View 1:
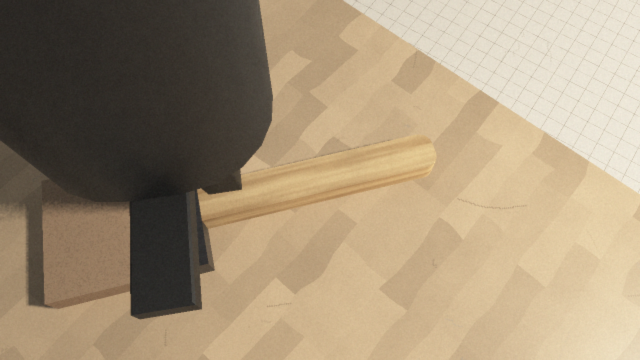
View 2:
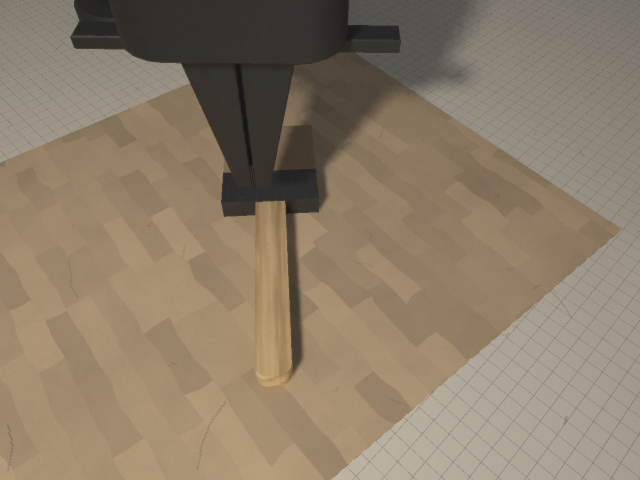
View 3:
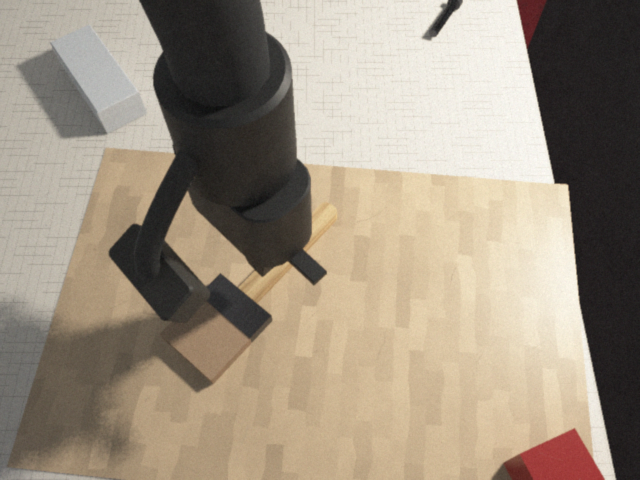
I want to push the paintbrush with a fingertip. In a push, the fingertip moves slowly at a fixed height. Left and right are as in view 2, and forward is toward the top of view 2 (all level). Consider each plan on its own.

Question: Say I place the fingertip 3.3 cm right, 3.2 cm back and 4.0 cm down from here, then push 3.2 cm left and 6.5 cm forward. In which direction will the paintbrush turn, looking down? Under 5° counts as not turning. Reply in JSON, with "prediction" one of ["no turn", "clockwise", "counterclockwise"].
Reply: {"prediction": "no turn"}

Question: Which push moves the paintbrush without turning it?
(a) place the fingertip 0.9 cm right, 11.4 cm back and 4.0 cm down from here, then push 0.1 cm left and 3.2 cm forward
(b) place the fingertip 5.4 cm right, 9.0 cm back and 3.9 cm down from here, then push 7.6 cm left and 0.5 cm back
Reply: (a)

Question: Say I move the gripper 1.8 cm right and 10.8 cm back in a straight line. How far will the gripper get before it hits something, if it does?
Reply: All the way

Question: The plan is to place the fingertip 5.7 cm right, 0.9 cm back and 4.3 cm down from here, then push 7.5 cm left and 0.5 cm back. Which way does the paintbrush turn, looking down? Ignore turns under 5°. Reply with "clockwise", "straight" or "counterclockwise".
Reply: clockwise

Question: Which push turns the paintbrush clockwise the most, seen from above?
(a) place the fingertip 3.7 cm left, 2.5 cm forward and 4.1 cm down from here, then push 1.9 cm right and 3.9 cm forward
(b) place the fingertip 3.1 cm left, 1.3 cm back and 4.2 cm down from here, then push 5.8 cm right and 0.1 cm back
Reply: (a)

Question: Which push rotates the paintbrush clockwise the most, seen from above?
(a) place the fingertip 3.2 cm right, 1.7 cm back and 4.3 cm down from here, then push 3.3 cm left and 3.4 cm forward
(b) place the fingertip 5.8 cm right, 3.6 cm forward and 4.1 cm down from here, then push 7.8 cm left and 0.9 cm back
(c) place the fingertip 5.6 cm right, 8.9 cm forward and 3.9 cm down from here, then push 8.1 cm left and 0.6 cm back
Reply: (a)

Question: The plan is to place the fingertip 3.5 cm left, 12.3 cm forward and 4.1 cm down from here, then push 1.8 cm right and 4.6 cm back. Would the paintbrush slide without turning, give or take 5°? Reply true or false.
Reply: true
